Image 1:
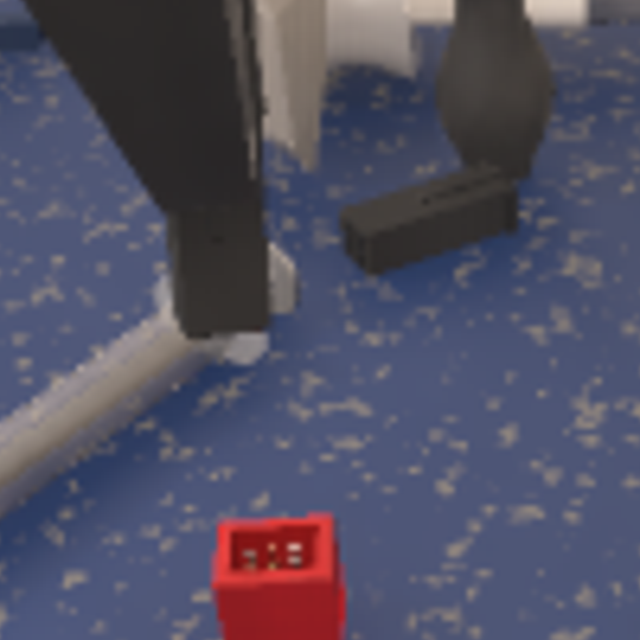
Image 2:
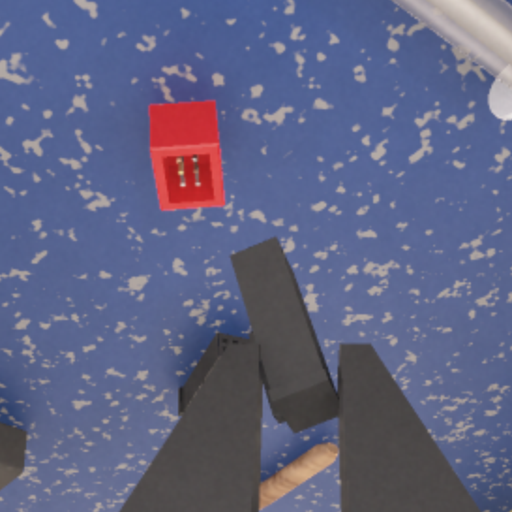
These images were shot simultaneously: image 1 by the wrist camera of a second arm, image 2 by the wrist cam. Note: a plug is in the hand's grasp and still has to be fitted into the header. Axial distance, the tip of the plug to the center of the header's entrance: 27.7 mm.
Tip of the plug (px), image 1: (222, 323)
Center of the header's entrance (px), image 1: (274, 548)
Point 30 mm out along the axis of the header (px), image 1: (241, 359)
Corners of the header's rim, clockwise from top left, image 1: (232, 529), (318, 523), (317, 567), (227, 573)
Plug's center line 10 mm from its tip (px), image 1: (217, 249)
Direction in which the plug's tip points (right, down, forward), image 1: [0.00, 0.85, 0.52]
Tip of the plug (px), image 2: (262, 263)
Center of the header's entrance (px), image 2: (189, 179)
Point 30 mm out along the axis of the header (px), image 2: (194, 292)
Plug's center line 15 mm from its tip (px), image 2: (285, 331)
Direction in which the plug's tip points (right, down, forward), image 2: [-0.27, -0.81, 0.52]
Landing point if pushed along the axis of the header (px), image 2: (249, 160)
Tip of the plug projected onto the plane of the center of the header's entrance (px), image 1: (252, 493)
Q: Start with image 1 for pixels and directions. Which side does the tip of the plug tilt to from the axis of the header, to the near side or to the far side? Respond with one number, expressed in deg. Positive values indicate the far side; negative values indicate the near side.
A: -8
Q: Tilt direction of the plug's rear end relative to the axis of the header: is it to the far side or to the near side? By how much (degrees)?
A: Far side, 8 degrees
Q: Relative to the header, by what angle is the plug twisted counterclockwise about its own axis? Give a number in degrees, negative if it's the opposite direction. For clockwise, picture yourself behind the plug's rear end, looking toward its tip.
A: +17
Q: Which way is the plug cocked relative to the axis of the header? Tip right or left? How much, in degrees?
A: Left, 6 degrees
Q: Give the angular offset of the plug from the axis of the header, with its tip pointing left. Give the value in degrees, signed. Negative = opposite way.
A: +6
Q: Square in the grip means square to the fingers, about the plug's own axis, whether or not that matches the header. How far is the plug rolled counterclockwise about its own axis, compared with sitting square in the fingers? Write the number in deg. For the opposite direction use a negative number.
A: +16
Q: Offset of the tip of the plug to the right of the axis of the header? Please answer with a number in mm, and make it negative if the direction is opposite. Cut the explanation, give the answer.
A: -1.5
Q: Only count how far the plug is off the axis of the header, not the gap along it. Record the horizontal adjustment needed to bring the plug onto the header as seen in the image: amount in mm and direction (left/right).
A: 1.5 mm right
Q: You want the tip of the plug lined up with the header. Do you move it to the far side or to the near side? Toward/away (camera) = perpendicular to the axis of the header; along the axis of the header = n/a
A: Near side
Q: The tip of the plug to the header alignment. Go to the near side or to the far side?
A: Near side
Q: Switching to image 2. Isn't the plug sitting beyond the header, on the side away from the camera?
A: No
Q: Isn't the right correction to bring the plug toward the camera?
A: No
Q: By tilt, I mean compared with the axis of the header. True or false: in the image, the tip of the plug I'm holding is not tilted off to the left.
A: False
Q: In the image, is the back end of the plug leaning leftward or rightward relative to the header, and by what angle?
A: Rightward, 9°
